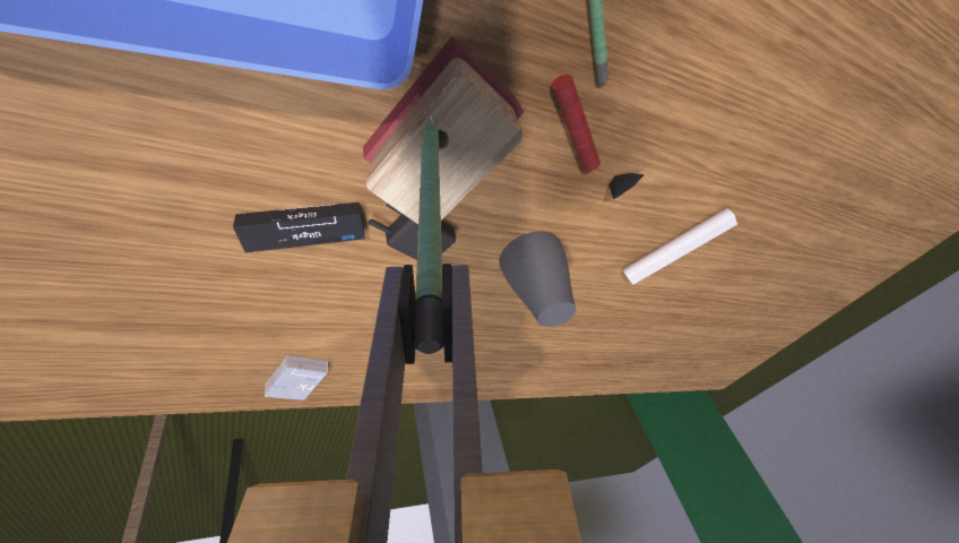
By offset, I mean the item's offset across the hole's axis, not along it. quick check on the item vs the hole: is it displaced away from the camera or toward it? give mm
toward the camera, 12 mm
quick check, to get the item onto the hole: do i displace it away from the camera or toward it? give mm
away from the camera, 12 mm
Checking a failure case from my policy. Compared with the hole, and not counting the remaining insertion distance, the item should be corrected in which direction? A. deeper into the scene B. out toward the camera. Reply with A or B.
A
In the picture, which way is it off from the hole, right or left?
left
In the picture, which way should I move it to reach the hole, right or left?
right
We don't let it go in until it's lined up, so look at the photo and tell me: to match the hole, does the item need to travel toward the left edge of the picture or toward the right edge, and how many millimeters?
Toward the right edge, 4 mm
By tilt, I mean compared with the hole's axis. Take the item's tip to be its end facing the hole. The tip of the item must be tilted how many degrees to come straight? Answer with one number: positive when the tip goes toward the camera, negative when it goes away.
-2°
